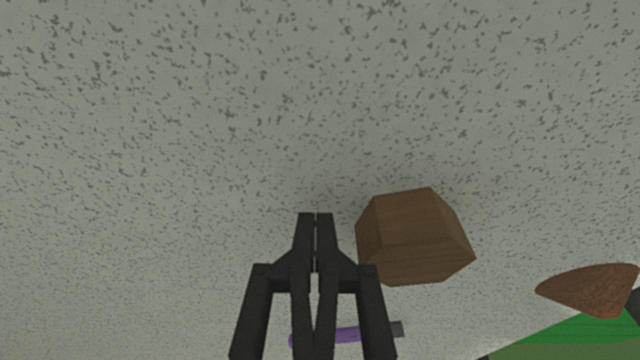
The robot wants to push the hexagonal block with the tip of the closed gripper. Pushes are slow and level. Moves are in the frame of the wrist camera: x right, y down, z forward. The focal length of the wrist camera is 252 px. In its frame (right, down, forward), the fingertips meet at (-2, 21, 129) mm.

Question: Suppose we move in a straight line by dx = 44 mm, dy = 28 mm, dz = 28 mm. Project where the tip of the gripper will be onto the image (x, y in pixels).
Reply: (386, 257)

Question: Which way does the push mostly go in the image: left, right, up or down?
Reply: right

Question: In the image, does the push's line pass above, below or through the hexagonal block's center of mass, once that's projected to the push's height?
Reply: Below it

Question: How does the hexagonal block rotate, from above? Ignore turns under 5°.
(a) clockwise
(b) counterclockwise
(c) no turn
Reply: b

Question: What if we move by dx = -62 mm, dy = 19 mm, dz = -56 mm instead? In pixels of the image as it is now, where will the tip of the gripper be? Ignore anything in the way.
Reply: (100, 318)

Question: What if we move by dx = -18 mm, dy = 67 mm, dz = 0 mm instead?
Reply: (280, 350)

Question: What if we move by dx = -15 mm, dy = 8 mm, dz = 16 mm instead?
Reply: (289, 229)
